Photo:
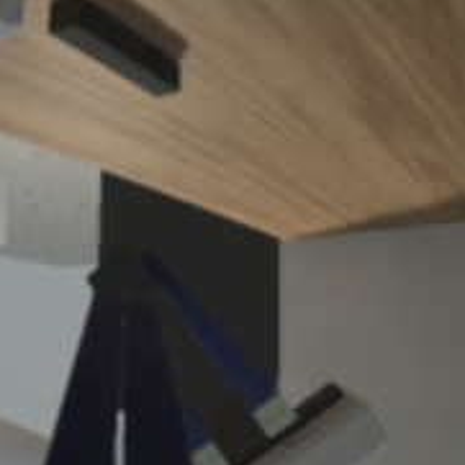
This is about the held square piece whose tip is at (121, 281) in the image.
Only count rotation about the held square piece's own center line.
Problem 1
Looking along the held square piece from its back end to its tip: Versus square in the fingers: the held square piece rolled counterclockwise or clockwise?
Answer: Clockwise
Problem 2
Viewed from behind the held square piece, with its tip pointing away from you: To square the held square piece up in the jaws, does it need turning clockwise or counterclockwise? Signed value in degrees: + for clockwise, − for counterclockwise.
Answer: -4.5
